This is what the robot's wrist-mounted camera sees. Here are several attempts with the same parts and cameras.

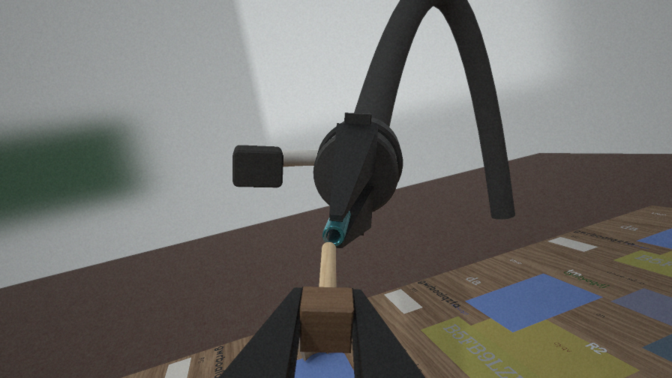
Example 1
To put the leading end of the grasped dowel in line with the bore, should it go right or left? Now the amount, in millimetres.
0.2 mm right
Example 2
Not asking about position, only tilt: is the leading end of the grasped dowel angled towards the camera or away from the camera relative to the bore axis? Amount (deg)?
0.4 deg towards
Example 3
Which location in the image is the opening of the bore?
(333, 236)
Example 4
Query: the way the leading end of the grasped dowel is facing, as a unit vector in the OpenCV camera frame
[0.00, -0.31, 0.95]

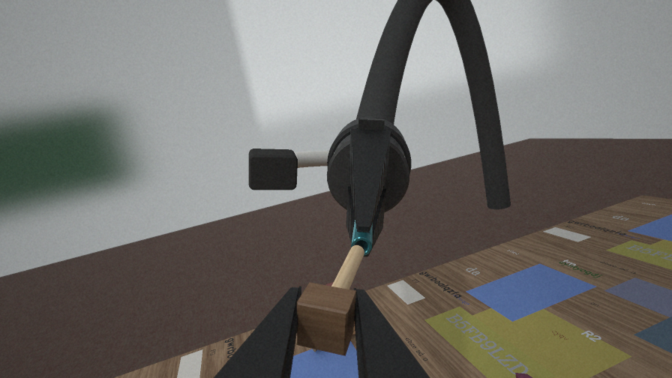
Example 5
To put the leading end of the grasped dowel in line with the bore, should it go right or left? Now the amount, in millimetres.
1.5 mm right
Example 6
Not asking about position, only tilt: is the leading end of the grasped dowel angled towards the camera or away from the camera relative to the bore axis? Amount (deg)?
0.3 deg away
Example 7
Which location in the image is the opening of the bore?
(361, 246)
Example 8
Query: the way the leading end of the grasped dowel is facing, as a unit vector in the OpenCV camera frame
[0.26, -0.28, 0.93]

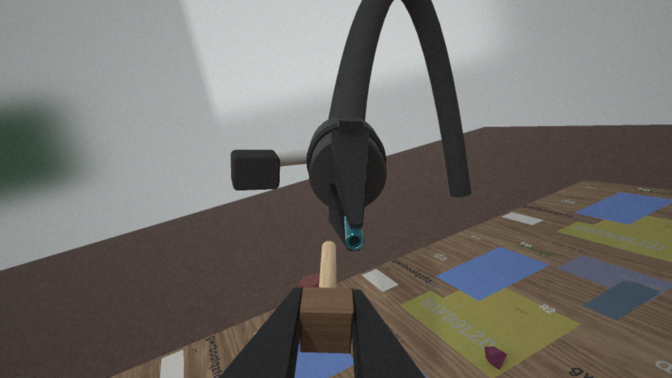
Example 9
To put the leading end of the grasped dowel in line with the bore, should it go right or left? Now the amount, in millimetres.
12.0 mm right
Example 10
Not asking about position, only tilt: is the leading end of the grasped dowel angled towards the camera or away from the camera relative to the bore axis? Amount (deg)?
0.1 deg towards
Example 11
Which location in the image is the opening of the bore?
(355, 242)
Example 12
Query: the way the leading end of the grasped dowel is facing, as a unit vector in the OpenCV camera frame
[0.00, -0.33, 0.95]

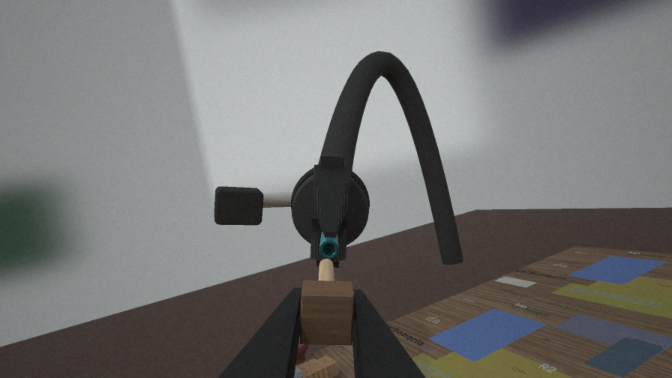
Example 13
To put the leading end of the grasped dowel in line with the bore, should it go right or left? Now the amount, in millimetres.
1.1 mm right
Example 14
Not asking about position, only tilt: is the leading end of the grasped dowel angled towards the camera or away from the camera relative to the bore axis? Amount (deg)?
0.5 deg away
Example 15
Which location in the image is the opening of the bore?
(329, 249)
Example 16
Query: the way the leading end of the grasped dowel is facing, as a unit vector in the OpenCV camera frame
[-0.03, -0.09, 1.00]

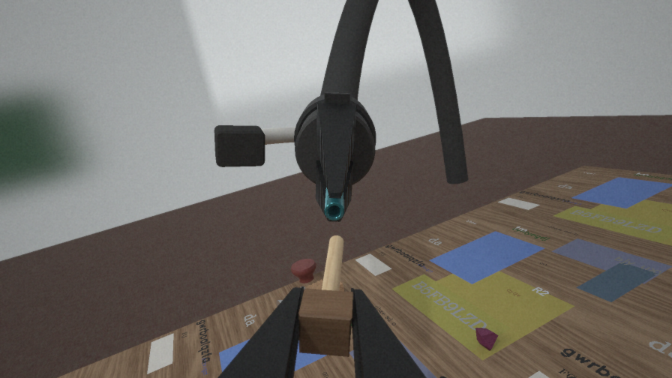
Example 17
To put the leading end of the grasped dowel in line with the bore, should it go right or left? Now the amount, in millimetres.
1.1 mm left
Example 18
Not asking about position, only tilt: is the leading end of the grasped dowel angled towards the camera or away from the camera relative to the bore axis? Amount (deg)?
3.6 deg towards
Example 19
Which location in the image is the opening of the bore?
(334, 211)
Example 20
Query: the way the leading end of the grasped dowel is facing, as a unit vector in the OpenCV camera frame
[0.07, -0.40, 0.91]

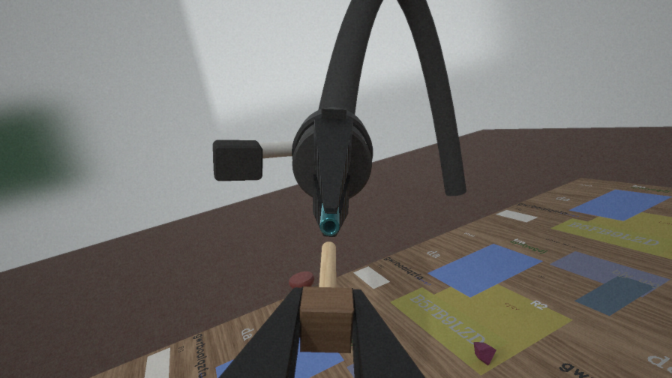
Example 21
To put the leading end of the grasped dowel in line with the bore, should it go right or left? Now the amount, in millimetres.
0.0 mm
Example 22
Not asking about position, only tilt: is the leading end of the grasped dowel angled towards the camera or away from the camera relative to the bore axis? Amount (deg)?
0.0 deg
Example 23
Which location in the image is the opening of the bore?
(329, 227)
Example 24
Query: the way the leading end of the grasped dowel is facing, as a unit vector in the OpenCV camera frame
[0.00, -0.32, 0.95]

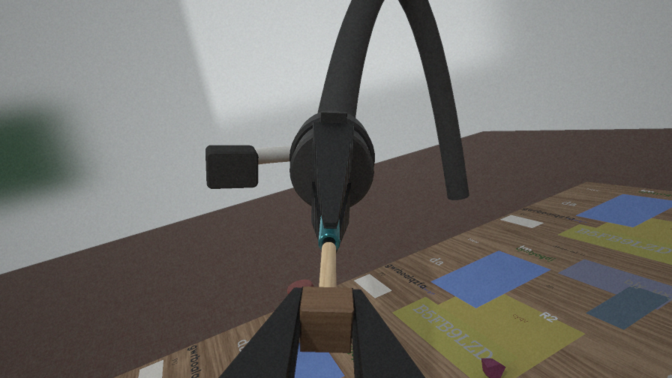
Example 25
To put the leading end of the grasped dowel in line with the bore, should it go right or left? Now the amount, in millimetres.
0.0 mm
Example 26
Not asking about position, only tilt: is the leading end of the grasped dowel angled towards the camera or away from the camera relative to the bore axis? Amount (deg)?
0.0 deg
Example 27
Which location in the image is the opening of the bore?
(329, 243)
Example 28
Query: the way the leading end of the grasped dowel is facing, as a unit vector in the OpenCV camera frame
[0.00, -0.31, 0.95]

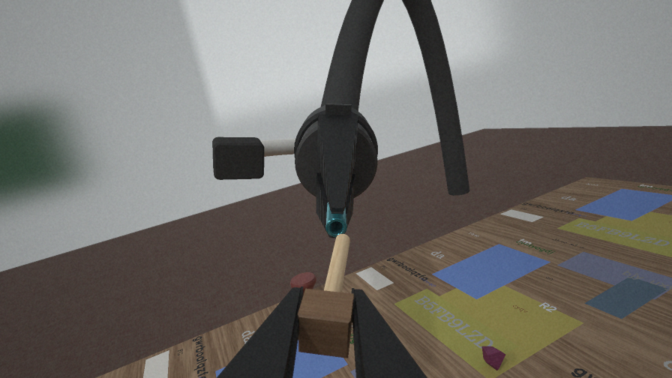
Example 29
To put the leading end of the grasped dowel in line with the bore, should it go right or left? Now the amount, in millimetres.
2.8 mm left
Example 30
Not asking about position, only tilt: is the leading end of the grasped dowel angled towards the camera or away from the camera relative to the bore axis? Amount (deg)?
6.7 deg towards
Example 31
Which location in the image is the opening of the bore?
(336, 228)
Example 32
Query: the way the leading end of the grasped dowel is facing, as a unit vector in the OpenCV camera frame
[0.13, -0.42, 0.90]
